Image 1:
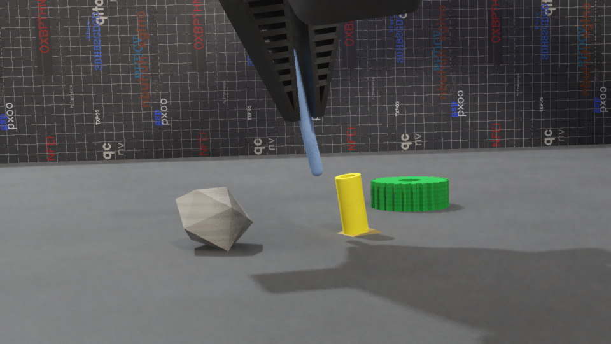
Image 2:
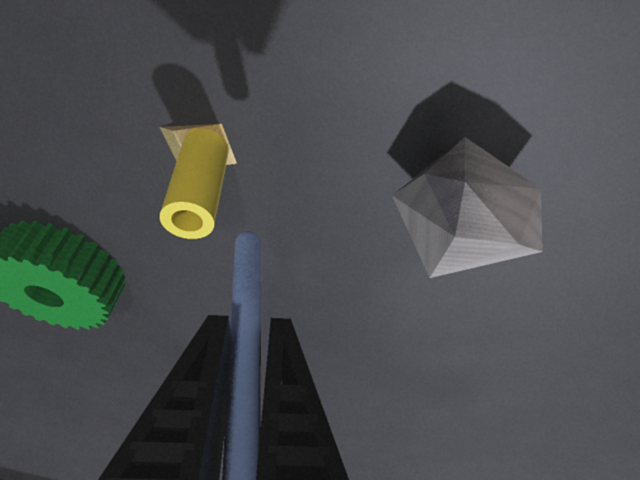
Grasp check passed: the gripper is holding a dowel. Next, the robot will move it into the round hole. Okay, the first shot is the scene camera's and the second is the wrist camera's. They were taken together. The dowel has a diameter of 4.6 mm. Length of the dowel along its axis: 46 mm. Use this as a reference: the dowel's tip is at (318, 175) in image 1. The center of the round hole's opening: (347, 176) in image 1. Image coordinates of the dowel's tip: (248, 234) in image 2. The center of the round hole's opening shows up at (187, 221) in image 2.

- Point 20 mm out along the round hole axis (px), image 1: (339, 122)
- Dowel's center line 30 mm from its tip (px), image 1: (299, 94)
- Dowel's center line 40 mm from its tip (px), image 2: (241, 476)
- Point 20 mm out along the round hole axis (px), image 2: (162, 316)
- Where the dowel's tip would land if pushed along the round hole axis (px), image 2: (249, 225)
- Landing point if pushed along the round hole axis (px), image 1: (319, 182)

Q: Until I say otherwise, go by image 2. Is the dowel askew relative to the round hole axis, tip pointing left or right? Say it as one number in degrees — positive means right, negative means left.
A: -4.3

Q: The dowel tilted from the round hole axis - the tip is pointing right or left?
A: Left

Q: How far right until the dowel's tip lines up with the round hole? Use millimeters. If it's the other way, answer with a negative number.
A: -11

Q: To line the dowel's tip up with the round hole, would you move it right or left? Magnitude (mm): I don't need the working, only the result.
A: Left, 11 mm
